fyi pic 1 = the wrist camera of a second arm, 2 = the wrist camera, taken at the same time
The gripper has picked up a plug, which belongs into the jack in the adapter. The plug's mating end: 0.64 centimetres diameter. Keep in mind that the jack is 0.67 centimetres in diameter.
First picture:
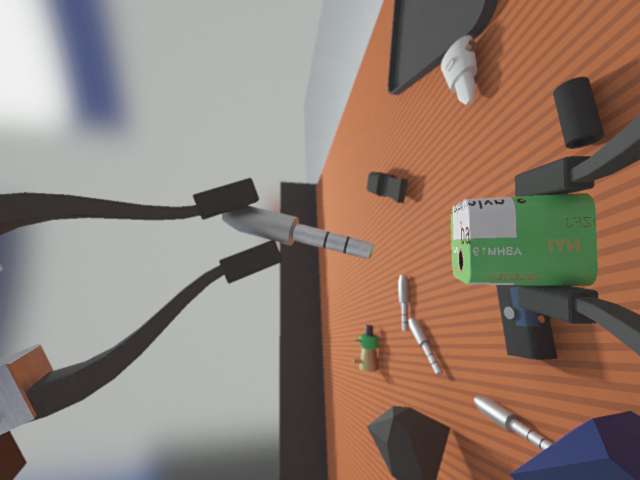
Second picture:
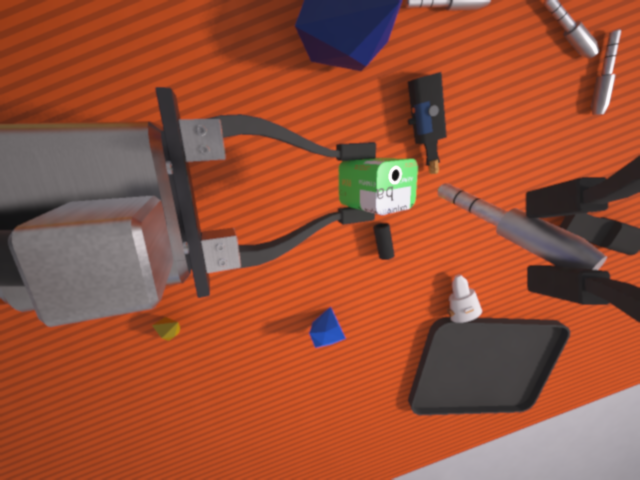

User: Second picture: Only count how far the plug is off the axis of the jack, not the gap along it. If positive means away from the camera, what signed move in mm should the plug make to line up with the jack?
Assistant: +2.4 mm
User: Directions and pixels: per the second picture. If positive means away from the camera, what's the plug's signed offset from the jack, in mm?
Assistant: -2.4 mm
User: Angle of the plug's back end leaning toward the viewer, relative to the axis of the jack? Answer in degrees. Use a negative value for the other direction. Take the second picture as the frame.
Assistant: 1
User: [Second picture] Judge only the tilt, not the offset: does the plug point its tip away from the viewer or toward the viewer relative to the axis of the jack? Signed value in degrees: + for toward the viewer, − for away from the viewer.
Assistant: -1
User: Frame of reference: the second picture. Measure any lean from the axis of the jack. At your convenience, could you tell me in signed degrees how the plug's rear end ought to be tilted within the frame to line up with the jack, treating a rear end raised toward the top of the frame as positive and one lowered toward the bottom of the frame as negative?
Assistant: +16°
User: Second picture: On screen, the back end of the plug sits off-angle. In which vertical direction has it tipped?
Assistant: Down
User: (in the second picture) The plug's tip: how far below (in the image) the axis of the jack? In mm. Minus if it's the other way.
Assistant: 3.8
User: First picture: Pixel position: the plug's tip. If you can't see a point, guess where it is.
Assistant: [372, 251]
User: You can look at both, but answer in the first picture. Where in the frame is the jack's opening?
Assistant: [461, 260]
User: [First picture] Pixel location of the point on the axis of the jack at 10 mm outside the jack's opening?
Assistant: [429, 260]
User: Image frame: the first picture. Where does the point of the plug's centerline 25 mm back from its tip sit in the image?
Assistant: [306, 234]
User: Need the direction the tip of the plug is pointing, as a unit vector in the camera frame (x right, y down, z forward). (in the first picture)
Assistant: [0.95, 0.25, -0.19]
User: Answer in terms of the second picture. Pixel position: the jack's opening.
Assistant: [395, 175]
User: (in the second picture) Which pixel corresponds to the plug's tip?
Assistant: [441, 188]
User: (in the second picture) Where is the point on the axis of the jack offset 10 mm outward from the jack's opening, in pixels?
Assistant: [411, 176]
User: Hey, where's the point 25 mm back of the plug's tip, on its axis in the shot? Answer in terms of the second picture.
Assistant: [494, 215]
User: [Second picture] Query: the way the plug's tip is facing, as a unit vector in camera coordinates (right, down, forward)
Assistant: [-0.49, -0.51, 0.71]
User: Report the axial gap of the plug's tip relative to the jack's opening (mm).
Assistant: 29.2 mm
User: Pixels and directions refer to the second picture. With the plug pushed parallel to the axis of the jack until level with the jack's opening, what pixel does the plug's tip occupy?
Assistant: [390, 182]
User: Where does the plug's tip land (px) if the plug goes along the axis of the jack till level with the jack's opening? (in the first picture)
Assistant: [462, 250]
